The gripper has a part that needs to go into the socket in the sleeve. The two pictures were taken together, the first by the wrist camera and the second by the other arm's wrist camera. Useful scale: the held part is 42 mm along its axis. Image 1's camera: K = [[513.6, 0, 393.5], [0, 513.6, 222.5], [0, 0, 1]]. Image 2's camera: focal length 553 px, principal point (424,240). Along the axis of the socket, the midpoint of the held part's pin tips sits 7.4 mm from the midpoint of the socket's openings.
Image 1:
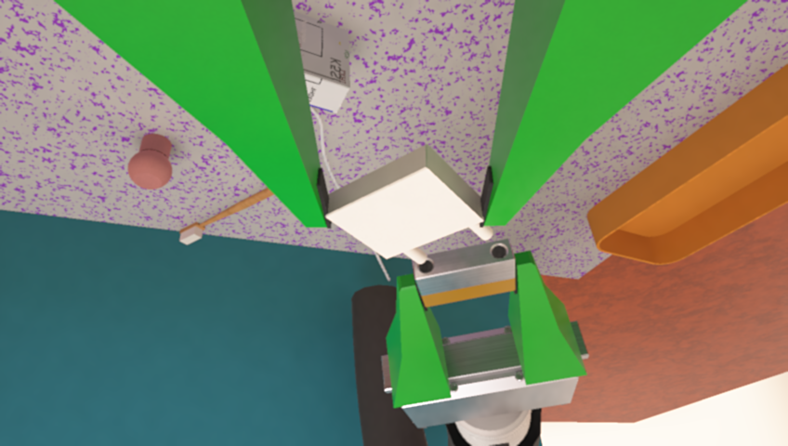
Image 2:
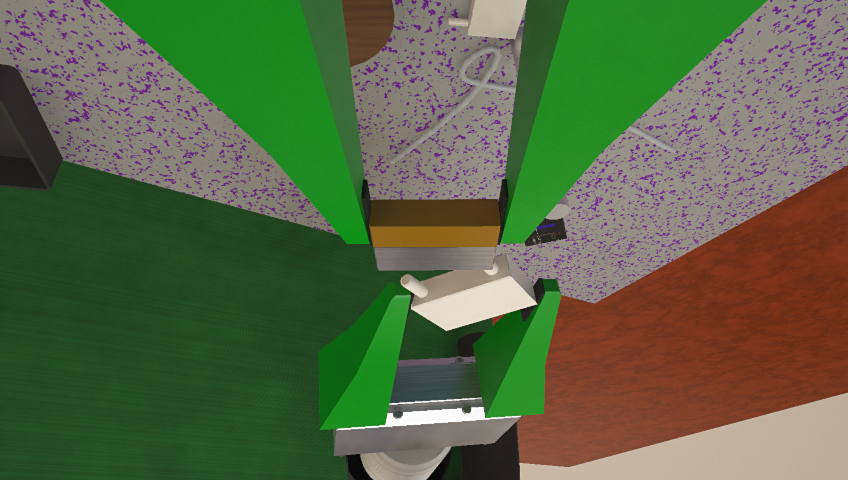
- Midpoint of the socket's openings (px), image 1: (462,258)
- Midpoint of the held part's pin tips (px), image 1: (454,247)
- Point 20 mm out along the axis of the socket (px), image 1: (456,227)
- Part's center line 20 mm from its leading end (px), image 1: (419,219)
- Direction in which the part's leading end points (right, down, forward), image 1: [0.61, 0.47, 0.64]
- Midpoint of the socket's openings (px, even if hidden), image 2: (434,257)
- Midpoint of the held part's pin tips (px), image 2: (440,267)
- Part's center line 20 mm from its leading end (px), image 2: (465,288)
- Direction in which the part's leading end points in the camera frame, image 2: [-0.45, -0.39, -0.80]
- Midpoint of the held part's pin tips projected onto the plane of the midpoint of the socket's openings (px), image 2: (441,256)
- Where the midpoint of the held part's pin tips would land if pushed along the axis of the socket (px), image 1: (456,257)

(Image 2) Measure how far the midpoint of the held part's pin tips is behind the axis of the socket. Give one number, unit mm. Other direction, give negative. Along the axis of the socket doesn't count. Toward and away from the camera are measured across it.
0.7

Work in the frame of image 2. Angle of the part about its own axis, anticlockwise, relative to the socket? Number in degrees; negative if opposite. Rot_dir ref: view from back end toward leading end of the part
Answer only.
-7

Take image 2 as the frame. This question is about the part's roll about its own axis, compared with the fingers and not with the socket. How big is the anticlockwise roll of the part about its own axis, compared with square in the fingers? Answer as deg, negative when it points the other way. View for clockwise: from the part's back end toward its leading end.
-1

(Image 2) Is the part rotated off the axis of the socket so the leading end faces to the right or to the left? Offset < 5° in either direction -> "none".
Left

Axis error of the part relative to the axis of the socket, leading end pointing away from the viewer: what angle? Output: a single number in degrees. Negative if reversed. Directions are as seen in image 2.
-6

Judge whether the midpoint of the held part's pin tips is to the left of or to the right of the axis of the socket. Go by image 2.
Right

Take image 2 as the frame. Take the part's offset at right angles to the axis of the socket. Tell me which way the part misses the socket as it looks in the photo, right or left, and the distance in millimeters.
Right, 1.9 millimeters
